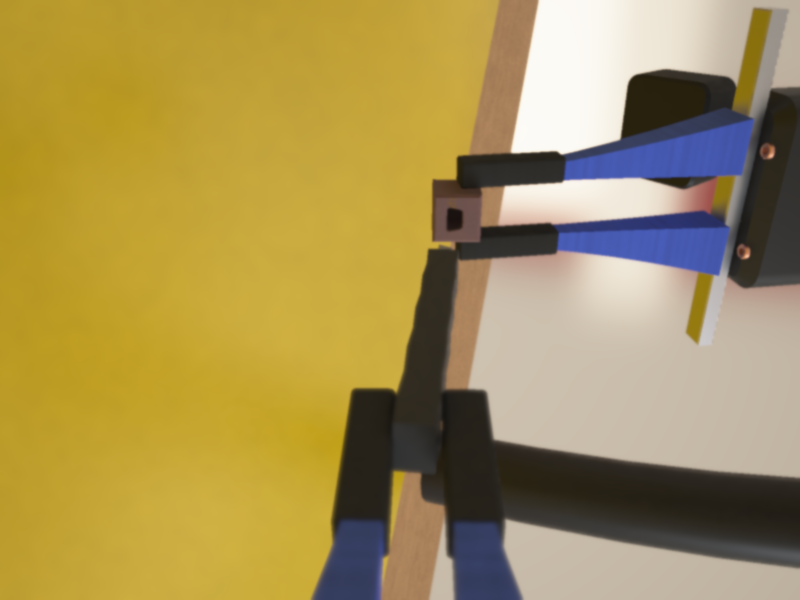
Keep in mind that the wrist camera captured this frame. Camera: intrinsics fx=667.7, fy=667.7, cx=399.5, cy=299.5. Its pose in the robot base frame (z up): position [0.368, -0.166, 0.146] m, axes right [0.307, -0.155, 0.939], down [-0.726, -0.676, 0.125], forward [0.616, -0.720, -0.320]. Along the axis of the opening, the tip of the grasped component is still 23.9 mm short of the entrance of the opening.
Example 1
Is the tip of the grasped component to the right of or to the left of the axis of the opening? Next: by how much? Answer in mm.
Left, 3.8 mm

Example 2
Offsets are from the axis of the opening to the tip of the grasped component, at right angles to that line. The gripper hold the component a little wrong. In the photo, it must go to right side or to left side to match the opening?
Right side

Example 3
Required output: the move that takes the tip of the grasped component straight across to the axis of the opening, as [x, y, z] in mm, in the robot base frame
[1.6, 1.1, 3.5]

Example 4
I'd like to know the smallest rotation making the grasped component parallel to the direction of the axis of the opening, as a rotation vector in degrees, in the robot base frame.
[2, 5, -1]

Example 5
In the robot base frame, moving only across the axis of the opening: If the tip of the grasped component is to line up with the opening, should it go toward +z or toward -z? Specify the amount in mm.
+z, 3.5 mm

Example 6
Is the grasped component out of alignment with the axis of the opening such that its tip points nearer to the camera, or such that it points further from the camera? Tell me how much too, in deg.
Nearer, 1°

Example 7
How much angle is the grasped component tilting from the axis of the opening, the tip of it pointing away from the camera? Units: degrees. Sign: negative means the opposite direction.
-1

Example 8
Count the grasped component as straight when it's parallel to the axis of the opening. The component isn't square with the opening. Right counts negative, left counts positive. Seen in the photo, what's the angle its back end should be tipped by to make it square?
-6°

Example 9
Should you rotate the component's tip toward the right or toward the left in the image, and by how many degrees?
Toward the left, 6°

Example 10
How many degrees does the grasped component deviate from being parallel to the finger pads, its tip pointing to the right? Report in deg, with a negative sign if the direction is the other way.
6

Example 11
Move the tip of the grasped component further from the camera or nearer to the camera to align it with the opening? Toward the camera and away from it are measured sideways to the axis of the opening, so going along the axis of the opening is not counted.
Nearer

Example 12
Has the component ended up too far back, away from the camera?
Yes
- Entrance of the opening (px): (454, 219)
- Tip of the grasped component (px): (445, 255)
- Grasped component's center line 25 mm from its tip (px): (438, 298)
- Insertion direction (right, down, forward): [0.03, -0.46, 0.89]
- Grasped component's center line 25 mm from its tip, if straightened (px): (448, 296)
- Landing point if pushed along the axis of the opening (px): (442, 224)
